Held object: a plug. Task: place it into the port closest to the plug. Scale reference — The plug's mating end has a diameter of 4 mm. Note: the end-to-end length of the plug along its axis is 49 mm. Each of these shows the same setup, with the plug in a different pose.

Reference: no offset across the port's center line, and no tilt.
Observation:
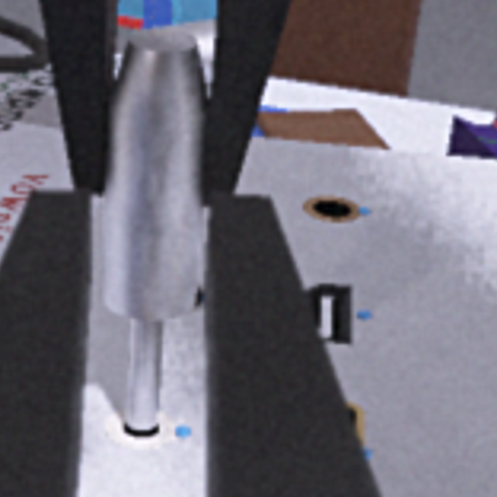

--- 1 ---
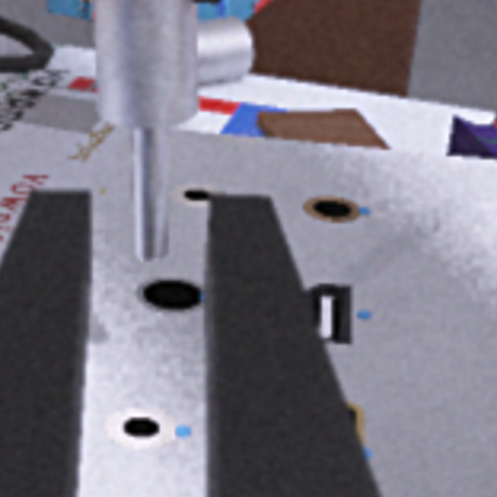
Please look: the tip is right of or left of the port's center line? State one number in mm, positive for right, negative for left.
0.1
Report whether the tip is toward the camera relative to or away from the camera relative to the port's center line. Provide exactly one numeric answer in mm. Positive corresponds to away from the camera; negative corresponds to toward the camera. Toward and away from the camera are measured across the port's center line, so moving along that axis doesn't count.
3.1
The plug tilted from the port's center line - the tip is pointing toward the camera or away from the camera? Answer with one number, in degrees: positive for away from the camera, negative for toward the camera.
0
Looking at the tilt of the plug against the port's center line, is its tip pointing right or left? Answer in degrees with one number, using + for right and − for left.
4
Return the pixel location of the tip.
(152, 256)
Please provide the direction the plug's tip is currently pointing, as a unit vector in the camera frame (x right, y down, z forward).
[0.03, 0.86, 0.51]
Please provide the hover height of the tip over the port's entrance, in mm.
22.1 mm

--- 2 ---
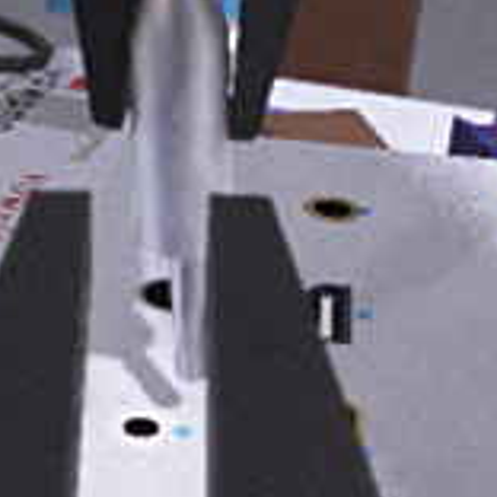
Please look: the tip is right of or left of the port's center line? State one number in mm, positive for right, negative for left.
5.7
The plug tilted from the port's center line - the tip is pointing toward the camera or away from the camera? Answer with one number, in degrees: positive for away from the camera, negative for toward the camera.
-3
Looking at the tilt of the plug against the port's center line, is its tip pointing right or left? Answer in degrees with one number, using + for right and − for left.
6
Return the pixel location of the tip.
(191, 377)
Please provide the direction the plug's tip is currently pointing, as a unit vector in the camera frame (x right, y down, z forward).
[0.06, 0.89, 0.46]
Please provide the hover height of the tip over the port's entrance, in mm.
7.7 mm

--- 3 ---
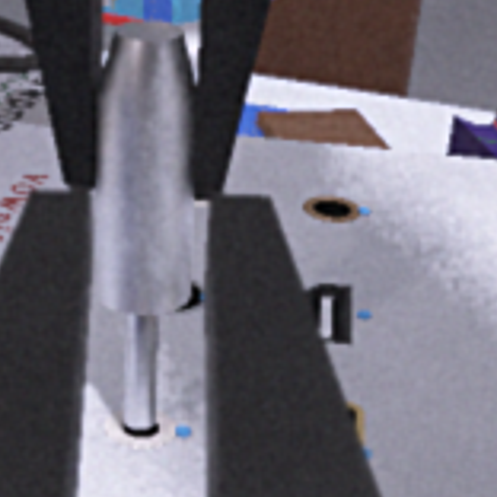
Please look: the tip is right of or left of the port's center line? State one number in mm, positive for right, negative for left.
-0.2
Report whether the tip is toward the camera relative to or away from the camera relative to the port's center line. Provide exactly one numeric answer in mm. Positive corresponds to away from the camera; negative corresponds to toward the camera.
-1.1
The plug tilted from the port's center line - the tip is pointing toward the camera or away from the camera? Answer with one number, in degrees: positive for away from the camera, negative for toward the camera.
-2
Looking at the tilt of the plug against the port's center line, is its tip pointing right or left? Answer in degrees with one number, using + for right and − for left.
2
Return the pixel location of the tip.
(139, 423)
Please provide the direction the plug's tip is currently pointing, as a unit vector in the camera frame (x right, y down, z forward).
[-0.01, 0.87, 0.49]
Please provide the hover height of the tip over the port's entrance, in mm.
1.3 mm

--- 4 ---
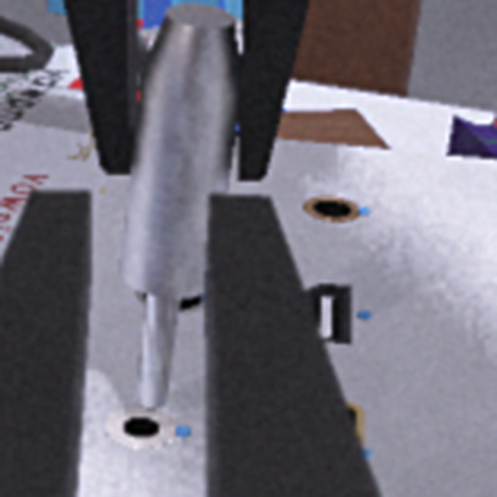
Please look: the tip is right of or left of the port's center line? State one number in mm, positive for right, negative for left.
0.9
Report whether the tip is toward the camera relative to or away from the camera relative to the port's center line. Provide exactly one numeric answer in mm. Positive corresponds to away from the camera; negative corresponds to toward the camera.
0.6
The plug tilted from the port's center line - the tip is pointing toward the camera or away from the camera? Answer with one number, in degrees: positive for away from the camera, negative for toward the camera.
1
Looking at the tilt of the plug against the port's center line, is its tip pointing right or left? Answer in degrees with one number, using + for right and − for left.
-3
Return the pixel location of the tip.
(150, 402)
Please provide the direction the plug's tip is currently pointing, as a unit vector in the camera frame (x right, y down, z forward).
[-0.10, 0.85, 0.52]
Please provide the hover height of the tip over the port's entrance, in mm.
3.4 mm

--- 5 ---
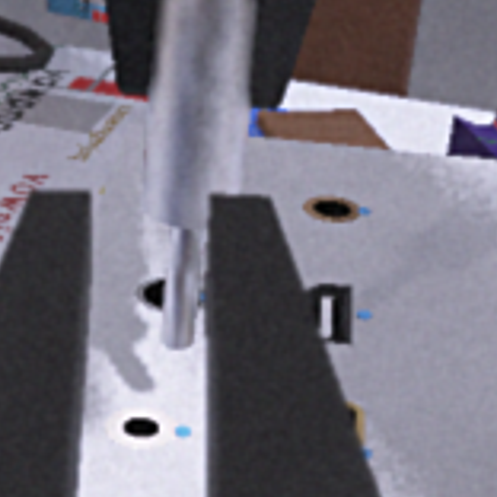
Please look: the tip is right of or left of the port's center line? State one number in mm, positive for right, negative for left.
3.6
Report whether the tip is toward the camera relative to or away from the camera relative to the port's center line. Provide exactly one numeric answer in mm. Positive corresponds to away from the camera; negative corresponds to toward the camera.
-0.2
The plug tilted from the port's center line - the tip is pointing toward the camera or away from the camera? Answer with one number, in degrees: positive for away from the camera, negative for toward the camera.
0
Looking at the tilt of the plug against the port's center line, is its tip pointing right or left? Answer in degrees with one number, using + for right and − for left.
-1
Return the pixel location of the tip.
(176, 344)
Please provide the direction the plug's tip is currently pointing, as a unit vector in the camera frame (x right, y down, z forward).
[-0.06, 0.85, 0.52]
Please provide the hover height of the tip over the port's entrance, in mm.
12.3 mm

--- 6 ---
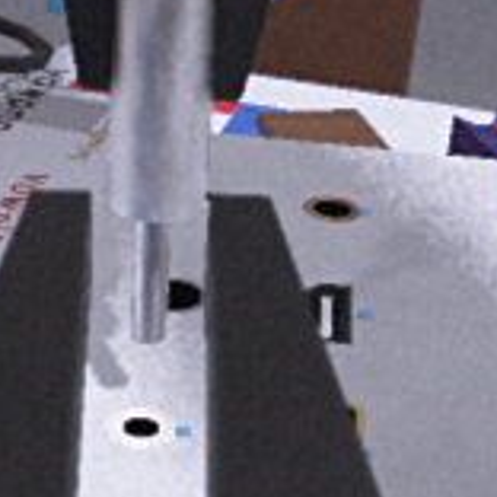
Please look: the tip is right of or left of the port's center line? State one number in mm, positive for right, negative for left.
0.2
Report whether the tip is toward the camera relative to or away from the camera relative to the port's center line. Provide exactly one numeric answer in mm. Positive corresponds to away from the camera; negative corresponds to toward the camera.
0.0
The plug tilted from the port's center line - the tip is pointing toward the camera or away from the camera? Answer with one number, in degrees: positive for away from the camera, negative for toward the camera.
0
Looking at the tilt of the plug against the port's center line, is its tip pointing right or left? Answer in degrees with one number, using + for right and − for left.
0
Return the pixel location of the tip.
(147, 339)
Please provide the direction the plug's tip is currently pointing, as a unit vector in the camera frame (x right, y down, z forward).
[-0.04, 0.86, 0.51]
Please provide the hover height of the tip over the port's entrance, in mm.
12.7 mm

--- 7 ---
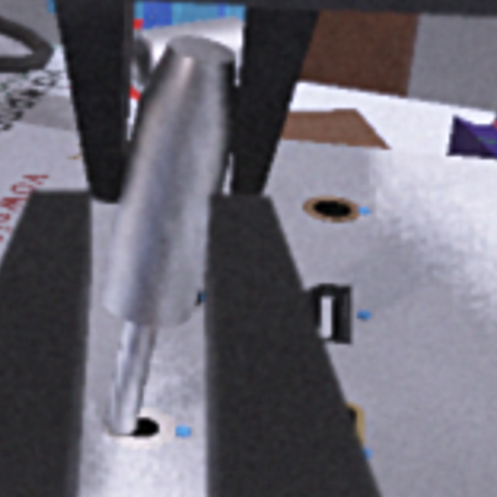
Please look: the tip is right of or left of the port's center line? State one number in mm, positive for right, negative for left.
-2.6
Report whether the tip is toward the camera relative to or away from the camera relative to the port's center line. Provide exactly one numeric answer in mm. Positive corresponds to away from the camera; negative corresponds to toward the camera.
-1.1
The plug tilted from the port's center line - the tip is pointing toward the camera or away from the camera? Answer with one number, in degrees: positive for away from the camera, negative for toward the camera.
0
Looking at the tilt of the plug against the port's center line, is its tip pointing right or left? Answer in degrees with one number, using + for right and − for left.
-8
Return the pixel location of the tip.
(119, 427)
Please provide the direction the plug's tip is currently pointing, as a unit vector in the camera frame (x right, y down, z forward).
[-0.18, 0.84, 0.51]
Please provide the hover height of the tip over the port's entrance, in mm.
0.7 mm
